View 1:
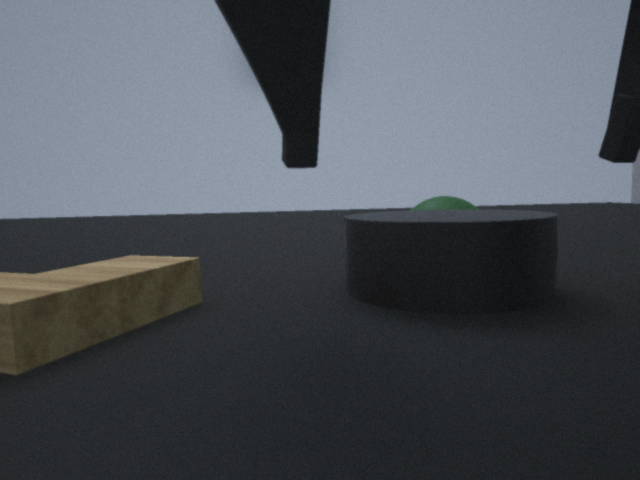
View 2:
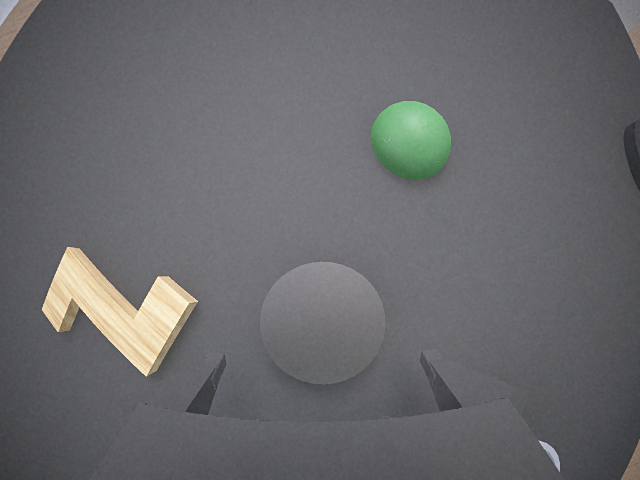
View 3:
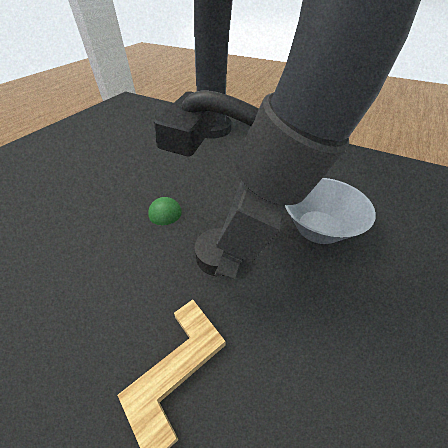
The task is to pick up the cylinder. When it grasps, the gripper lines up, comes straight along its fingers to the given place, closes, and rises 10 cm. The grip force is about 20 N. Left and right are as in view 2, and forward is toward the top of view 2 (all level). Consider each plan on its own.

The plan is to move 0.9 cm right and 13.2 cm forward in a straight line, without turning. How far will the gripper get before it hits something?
All the way

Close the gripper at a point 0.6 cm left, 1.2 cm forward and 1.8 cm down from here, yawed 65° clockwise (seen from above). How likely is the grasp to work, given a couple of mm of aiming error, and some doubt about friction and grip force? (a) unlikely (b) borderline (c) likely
b

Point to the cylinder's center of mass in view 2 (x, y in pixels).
[322, 321]

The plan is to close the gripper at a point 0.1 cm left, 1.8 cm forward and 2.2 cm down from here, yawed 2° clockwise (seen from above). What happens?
It's held firmly, and lifts cleanly.

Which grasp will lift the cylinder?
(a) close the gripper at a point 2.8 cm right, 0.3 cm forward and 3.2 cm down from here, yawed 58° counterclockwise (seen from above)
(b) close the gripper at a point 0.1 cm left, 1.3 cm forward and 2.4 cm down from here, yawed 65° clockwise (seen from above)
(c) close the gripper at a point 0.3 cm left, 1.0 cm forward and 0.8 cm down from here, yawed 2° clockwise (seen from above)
(b)

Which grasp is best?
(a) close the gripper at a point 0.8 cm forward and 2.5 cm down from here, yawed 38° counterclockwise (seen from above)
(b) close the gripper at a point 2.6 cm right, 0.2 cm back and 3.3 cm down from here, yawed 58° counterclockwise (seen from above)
(a)

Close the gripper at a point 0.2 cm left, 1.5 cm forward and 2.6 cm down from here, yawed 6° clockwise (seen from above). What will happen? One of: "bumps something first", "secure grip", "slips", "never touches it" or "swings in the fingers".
secure grip

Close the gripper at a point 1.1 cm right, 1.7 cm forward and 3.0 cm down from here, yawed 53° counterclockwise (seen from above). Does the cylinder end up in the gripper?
Yes.

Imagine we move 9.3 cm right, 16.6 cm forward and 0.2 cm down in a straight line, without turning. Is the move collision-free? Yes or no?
Yes

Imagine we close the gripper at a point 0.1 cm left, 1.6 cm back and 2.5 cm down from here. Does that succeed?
No.

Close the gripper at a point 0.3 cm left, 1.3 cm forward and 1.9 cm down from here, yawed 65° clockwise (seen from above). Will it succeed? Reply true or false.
true
